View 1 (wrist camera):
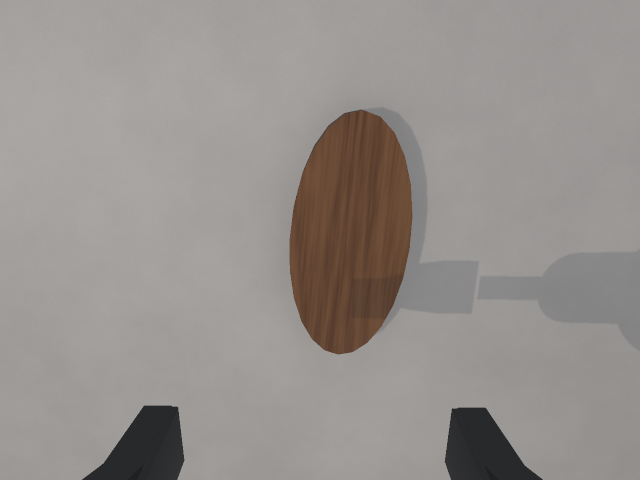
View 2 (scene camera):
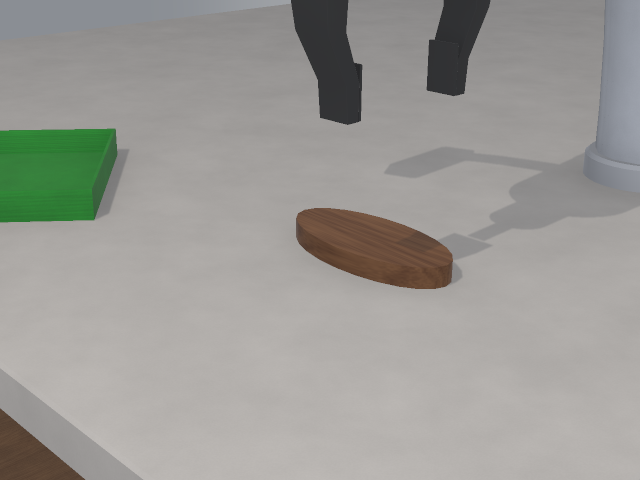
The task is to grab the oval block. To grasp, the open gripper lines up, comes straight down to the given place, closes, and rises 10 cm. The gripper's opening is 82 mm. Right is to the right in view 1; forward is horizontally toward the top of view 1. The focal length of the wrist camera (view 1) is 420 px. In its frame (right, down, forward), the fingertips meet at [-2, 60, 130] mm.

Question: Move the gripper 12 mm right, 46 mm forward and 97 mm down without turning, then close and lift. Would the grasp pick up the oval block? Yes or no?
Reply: Yes

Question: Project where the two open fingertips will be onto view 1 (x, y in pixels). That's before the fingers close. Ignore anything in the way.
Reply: [256, 209] and [423, 211]

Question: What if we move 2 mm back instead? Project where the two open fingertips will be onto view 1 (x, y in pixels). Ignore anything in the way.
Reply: [182, 437] and [447, 438]

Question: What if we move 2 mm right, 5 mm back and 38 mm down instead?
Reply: [217, 370] and [423, 372]

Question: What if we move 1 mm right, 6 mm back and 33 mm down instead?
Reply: [212, 381] and [423, 383]

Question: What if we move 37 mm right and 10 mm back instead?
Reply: [304, 459] and [562, 460]

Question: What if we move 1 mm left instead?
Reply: [177, 433] and [443, 434]
